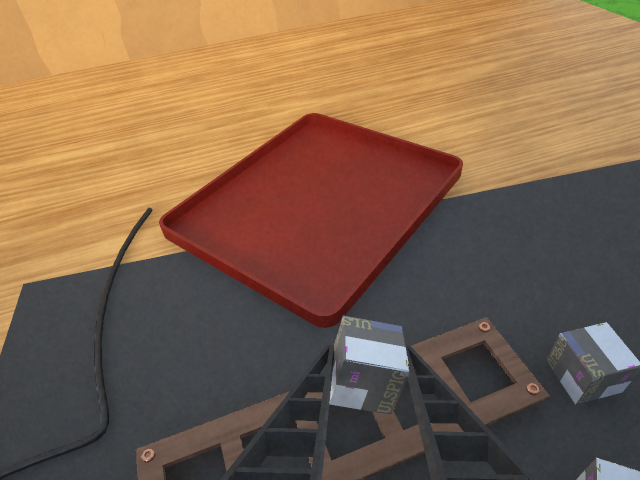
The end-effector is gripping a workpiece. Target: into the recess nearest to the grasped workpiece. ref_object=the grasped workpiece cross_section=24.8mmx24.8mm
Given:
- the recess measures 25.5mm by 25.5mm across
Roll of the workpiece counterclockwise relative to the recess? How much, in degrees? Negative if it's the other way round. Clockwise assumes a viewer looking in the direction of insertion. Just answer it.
-23

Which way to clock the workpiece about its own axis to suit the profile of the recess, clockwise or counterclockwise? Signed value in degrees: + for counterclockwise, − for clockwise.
+23

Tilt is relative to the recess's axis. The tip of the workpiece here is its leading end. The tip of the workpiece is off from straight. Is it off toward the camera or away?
toward

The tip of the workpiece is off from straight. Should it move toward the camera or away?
away

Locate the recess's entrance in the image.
(347, 422)

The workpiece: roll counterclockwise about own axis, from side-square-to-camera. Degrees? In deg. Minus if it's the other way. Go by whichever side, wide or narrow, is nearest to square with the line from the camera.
+18

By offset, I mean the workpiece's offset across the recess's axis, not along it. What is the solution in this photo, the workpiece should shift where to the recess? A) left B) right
A

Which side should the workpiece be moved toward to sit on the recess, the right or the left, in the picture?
left

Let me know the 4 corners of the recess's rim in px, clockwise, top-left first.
(311, 407), (361, 387), (385, 437), (331, 460)

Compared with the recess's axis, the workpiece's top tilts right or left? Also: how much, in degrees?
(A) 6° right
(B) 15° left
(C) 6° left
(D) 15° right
D

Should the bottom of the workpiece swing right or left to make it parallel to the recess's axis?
right

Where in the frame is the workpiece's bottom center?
(358, 385)

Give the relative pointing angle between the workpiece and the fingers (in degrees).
70

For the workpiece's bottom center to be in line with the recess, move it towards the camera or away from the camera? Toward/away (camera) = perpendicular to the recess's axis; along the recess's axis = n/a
towards

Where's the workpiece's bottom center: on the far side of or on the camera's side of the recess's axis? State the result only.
far side

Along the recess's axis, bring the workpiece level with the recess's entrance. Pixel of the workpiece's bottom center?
(359, 416)

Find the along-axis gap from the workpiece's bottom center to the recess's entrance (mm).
28

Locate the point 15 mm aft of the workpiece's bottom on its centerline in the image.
(368, 359)

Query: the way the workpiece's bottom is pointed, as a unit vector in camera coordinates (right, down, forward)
[-0.21, 0.84, 0.51]

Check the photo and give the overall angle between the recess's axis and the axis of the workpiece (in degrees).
20
